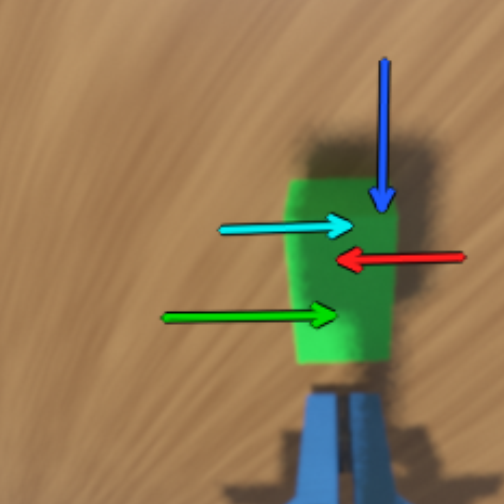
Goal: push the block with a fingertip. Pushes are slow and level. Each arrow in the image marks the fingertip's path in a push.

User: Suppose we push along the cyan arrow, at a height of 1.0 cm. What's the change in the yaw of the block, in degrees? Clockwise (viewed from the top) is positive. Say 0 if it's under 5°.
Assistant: 44
